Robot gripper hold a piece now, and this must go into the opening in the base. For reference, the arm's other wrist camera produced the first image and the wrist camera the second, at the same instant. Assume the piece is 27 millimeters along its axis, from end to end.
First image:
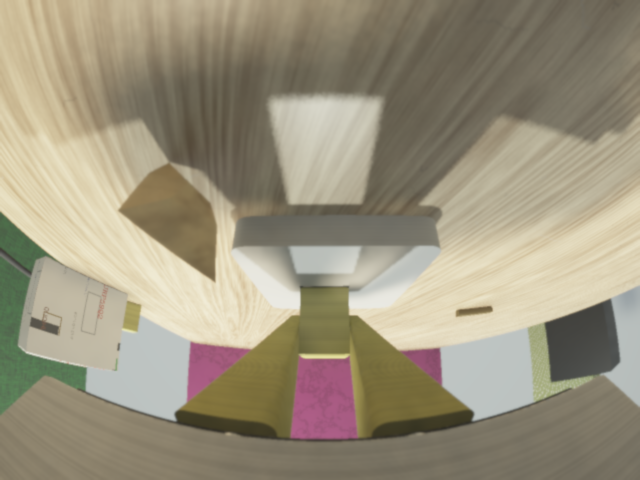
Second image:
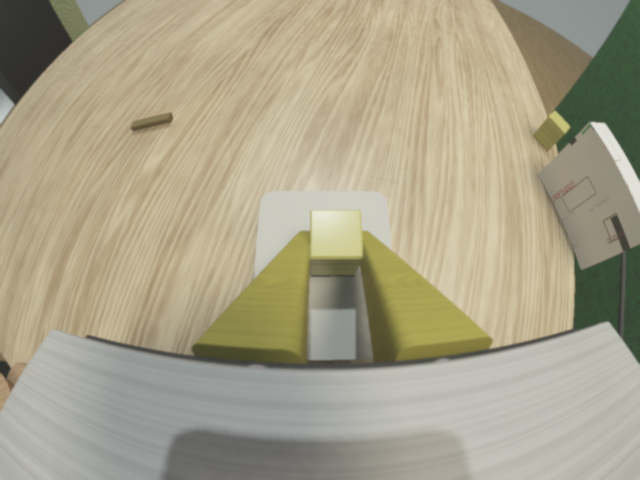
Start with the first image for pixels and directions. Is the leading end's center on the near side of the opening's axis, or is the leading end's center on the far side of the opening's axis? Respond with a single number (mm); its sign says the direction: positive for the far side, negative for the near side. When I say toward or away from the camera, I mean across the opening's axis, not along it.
0

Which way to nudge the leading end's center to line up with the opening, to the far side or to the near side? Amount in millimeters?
0 mm
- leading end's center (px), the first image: (324, 293)
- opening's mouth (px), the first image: (324, 292)
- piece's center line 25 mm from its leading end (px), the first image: (324, 351)
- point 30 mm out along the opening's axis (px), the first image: (324, 362)
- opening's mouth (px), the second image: (332, 255)
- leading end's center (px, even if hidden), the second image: (332, 255)
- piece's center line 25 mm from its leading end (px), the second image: (335, 235)
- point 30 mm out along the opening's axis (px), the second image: (336, 230)
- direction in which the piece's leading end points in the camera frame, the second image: [0.00, 0.34, 0.94]
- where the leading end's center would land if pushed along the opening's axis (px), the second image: (332, 255)
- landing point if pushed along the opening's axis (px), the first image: (324, 292)
